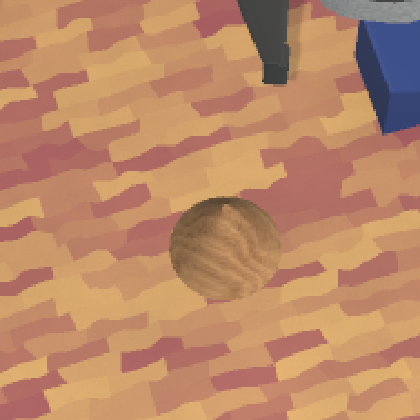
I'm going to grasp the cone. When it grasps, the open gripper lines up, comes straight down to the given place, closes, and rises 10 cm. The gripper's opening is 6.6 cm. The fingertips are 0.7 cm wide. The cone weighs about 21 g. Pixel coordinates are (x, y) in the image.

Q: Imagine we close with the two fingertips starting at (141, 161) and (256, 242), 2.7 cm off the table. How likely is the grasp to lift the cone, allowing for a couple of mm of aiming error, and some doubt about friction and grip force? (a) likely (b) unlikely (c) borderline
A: c
